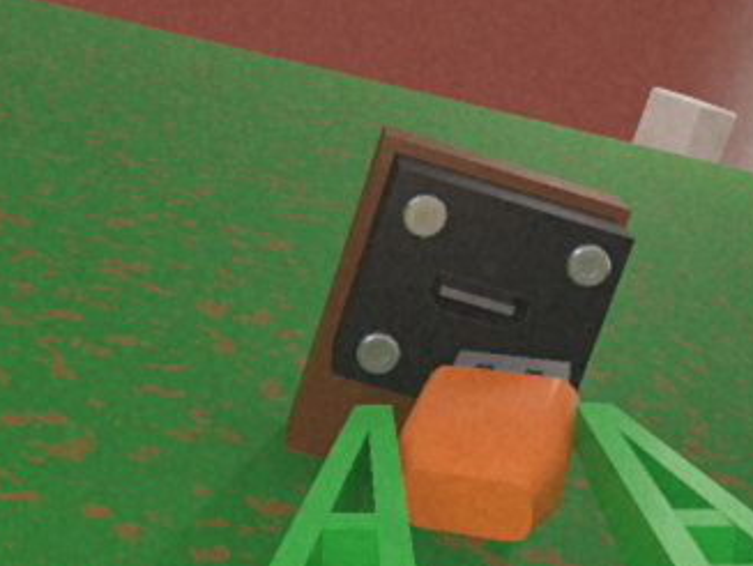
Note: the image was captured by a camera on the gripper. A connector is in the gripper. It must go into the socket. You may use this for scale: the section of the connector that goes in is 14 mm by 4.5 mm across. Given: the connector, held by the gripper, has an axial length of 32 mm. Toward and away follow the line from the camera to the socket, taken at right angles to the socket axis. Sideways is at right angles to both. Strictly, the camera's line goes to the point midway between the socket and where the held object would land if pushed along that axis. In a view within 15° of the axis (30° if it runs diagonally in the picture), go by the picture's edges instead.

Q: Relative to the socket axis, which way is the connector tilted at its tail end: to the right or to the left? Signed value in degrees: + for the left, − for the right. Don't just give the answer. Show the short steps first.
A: Leading end at (514, 371)
30 mm back along its center line: (468, 494)
If it were straight, that would be at (560, 482)
The difference has a component of 90.0 px to the left
At about 9.68 px/mm, that's 90.0 / 9.68 = 9.3 mm
Its tail end leans asin(9.3 / 30) = 18° that way, so its leading end points to the right
=> 18
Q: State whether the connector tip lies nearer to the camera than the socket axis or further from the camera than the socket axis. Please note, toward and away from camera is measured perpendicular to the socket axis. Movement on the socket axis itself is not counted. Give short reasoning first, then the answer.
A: Leading end at (514, 371), socket at (478, 302)
Gap along the axis ≈ 19.9 mm
Pushed straight in, it lands at (493, 320)
Its miss has a component of 22.0 px further from the camera
Scale that way ≈ 6.51 px/mm
Offset = 22.0 / 6.51 = 3.4 mm
=> further
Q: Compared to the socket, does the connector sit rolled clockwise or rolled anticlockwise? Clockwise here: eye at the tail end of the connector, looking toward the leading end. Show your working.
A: Across its leading end, its midline runs from (460, 365) to (569, 378)
Matched to the socket, that would run from (463, 350) to (566, 393)
So it's rolled about 18° anticlockwise
=> anticlockwise
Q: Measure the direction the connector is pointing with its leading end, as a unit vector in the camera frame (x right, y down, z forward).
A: [0.29, -0.27, 0.92]
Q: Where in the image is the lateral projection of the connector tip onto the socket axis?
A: (497, 351)
